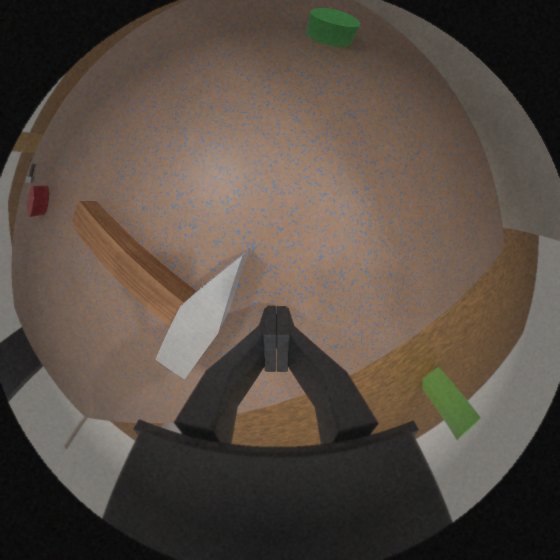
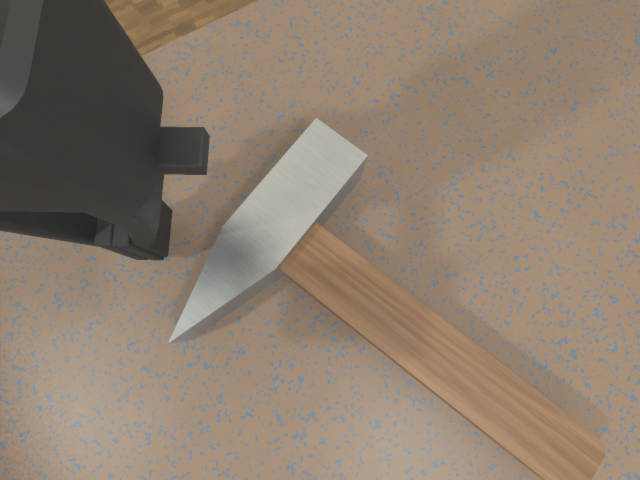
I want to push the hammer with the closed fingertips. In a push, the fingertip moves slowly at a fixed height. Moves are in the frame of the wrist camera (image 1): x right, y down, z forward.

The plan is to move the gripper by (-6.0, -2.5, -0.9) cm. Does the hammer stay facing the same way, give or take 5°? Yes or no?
No
